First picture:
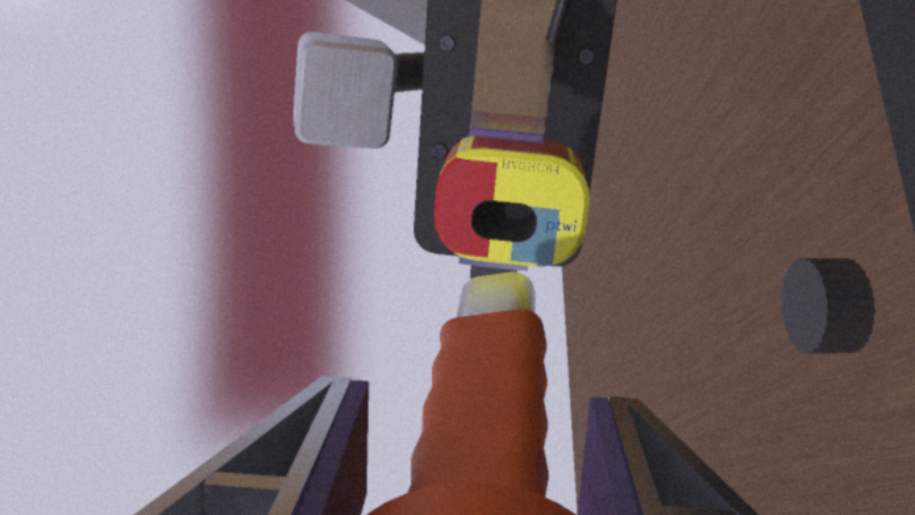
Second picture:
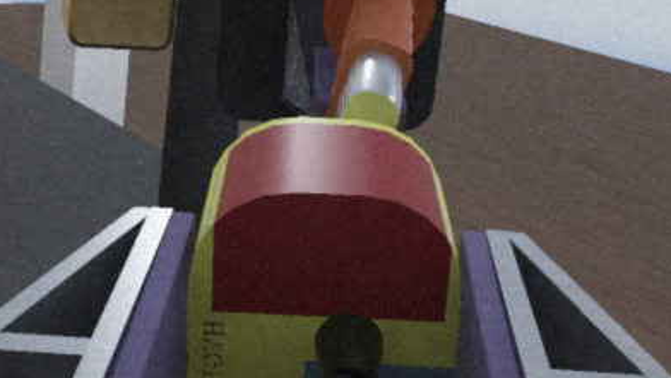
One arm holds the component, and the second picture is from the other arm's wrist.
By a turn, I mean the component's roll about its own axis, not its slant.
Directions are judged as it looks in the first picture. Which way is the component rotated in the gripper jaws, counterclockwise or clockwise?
Counterclockwise
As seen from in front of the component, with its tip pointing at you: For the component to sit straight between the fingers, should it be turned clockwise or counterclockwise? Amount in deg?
Counterclockwise, 14.3°
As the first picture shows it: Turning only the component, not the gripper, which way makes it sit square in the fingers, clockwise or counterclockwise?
Clockwise
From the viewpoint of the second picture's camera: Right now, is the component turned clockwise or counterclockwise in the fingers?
Clockwise
